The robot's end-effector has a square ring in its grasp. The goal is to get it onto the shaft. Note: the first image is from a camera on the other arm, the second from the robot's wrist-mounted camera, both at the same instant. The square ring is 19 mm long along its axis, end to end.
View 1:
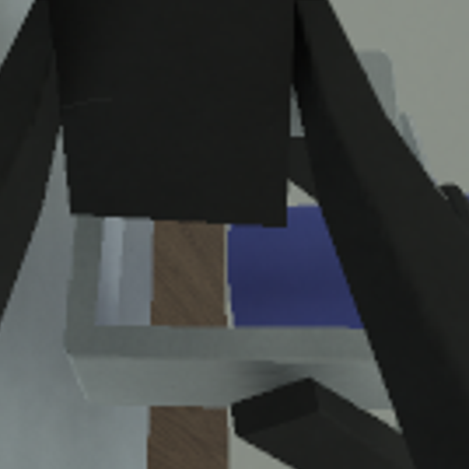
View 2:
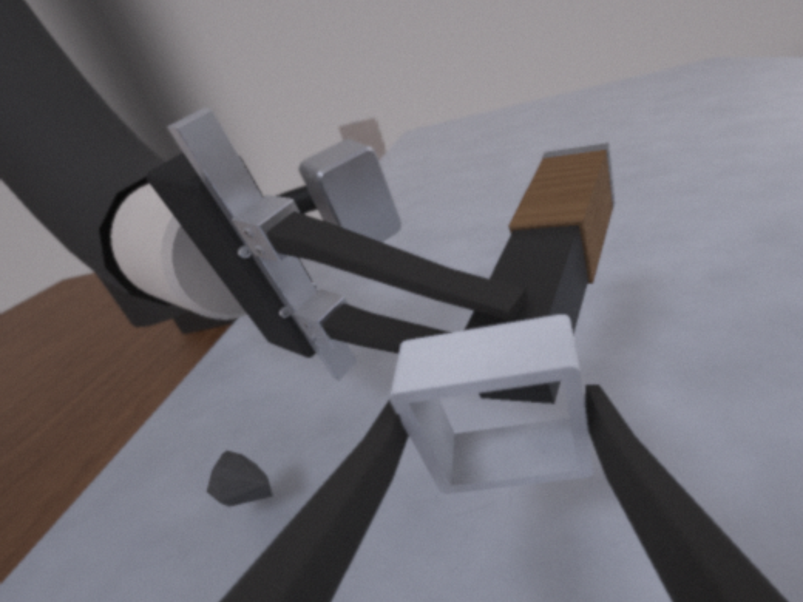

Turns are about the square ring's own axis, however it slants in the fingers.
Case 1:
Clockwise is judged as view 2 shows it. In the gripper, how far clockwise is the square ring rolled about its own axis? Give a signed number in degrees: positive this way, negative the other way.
-12
